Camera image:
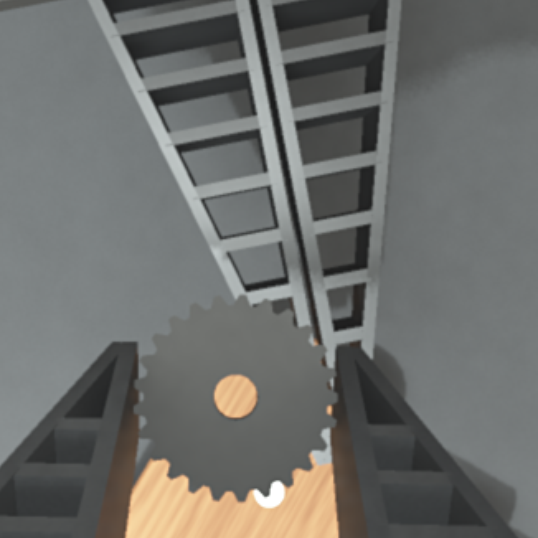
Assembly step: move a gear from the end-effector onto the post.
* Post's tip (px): [269, 492]
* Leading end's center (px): [235, 396]
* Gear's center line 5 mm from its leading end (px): [235, 397]
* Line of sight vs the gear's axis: 1.3 deg
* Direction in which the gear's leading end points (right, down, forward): [-0.01, 0.13, 0.99]

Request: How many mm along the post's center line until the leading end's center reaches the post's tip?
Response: Unclear from nearly end-on: probably 45 to 69 mm. A look from the side would help.
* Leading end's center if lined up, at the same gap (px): [278, 526]
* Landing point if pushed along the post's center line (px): [235, 390]

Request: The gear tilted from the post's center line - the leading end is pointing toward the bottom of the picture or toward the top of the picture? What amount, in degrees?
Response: 0.0 deg

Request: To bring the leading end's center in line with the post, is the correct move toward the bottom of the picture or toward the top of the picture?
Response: Down

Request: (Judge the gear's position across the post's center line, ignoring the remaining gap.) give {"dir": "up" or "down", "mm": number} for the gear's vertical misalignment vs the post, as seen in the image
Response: {"dir": "up", "mm": 20.6}

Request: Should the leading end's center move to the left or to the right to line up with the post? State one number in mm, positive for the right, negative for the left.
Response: 6.9

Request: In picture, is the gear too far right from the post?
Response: No
